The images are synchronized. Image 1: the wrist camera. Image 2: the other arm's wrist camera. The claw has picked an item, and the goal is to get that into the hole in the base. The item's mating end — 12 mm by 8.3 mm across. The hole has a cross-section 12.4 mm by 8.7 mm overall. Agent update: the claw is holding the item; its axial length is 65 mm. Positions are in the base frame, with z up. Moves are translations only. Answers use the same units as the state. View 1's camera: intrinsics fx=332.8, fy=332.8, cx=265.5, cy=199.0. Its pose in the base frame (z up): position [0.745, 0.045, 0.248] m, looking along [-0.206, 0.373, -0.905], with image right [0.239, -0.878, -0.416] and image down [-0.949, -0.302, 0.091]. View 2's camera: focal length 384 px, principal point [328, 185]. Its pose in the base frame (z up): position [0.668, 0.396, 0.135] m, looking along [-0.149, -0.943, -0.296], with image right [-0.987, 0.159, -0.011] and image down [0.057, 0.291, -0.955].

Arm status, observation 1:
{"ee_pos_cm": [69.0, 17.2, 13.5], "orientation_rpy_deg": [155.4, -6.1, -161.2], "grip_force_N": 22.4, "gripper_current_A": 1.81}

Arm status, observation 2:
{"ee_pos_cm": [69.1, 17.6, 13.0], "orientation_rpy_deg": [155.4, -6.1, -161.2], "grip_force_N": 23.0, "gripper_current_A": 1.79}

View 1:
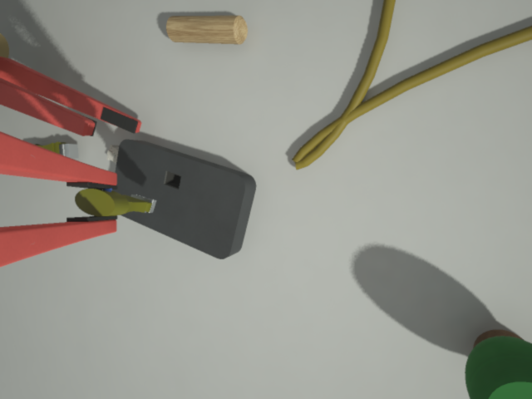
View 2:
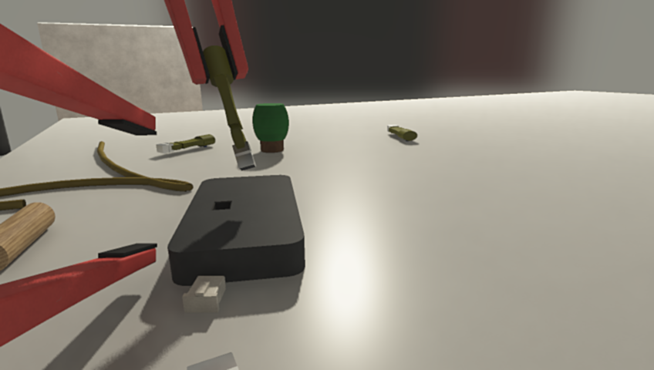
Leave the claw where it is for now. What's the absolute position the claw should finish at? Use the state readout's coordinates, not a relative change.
[69.1, 17.6, 13.0]
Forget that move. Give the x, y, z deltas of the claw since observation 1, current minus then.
[0.1, 0.4, -0.5]
